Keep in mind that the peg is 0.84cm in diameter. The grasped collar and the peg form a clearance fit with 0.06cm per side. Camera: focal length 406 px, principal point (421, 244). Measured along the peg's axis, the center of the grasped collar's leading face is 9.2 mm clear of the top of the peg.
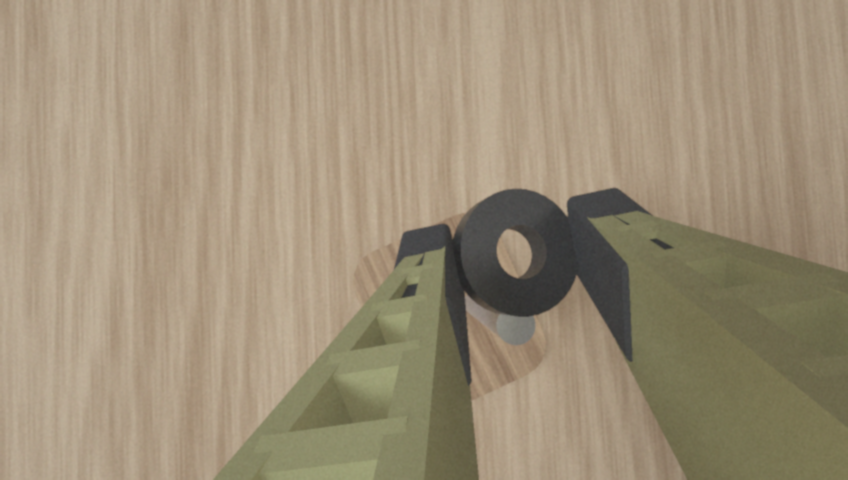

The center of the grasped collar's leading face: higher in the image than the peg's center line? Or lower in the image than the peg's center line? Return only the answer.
higher

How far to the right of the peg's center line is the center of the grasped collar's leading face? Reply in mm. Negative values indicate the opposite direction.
-3.8

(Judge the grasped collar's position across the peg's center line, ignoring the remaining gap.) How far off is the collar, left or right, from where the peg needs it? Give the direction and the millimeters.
3.8 mm left

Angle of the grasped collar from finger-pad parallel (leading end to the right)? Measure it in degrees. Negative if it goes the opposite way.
-23

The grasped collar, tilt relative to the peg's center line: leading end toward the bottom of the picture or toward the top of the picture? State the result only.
down

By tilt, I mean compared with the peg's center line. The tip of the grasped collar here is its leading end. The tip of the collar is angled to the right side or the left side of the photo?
It is angled to the left side.

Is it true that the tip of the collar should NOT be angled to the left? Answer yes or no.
yes
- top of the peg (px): (516, 325)
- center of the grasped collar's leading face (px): (508, 254)
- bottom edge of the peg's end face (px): (516, 345)
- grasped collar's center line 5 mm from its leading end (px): (520, 251)
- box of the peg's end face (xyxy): [496, 305, 535, 345]
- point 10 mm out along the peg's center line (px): (530, 333)
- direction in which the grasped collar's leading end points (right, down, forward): [-0.23, 0.11, 0.97]
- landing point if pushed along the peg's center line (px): (497, 255)
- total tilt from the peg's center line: 12°
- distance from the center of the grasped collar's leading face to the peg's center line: 15.3 mm
